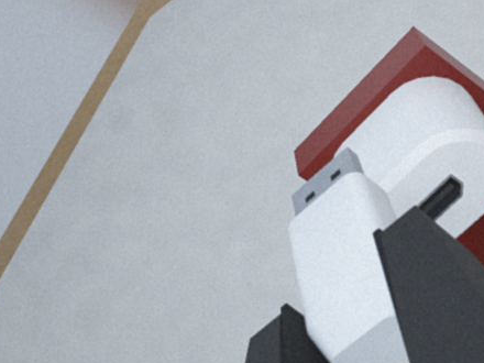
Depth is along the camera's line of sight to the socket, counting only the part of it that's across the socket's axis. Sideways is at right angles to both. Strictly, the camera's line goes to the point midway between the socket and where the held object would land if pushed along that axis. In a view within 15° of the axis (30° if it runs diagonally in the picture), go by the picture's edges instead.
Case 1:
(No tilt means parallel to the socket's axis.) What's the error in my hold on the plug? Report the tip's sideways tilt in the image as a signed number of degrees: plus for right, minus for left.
-2°
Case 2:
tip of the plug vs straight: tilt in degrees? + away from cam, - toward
-3°
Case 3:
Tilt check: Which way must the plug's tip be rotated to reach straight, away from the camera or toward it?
The tip must be rotated 3° away from the camera.
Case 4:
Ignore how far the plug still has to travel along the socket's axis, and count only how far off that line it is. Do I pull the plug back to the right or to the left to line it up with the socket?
right
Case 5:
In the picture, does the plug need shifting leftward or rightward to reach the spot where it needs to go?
It needs shifting rightward.
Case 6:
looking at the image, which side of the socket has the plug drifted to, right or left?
left
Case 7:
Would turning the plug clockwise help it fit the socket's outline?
No.
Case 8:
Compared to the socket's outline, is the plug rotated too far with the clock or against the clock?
with
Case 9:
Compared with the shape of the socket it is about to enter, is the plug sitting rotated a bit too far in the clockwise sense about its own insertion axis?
Yes
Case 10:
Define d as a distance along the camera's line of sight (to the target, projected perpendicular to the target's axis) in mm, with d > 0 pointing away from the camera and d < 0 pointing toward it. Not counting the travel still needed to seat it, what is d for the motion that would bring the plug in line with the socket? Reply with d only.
26.1
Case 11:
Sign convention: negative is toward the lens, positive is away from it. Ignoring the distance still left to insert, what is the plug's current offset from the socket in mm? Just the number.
-26.1
